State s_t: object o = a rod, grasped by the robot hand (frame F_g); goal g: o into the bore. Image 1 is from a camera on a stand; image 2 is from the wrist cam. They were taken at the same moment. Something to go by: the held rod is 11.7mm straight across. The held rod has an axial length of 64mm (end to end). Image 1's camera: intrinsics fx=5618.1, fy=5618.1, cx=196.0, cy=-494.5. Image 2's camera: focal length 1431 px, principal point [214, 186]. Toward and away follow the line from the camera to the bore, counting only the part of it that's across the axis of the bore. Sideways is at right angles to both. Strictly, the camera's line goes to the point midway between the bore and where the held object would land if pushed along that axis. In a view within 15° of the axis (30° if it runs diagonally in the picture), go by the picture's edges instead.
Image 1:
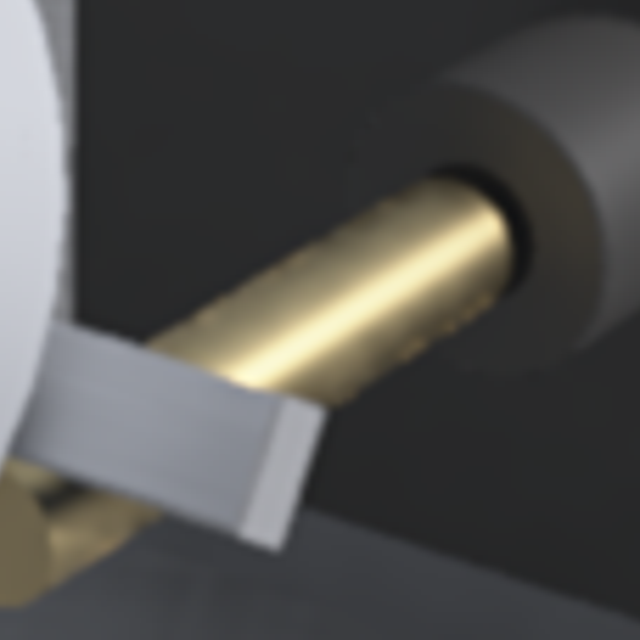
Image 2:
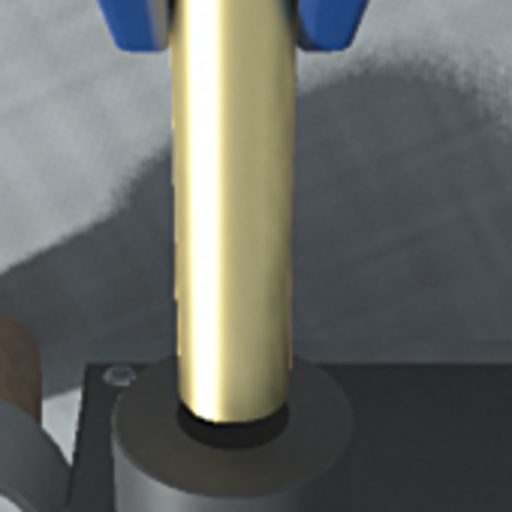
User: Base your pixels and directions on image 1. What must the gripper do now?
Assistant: It's lined up and straight, so slide it straight in.

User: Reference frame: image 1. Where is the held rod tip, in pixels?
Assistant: [449, 245]

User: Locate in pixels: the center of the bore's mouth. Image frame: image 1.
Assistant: [473, 231]

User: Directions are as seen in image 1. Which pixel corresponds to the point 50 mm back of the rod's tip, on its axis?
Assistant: [96, 466]

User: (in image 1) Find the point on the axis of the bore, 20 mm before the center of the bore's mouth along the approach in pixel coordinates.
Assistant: [340, 314]

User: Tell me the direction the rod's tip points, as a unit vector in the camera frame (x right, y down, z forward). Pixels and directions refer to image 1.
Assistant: [0.57, -0.23, 0.78]

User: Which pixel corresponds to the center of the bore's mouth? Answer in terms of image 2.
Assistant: [233, 413]

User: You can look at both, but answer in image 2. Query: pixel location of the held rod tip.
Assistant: [234, 386]

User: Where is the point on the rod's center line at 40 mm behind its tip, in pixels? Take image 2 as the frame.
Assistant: [233, 39]

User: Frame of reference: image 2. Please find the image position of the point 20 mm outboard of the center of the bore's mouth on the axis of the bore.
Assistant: [232, 255]

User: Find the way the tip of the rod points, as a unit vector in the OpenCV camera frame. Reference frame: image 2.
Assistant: [0.01, 0.87, 0.49]

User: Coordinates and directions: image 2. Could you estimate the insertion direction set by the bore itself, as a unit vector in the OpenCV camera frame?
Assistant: [0.01, 0.87, 0.49]

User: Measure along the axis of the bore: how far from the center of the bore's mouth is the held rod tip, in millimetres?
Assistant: 3.5 mm

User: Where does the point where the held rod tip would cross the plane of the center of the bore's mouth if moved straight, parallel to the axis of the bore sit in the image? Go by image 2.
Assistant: [234, 413]

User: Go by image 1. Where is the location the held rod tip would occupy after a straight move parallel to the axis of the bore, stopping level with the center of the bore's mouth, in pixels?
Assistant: [471, 231]
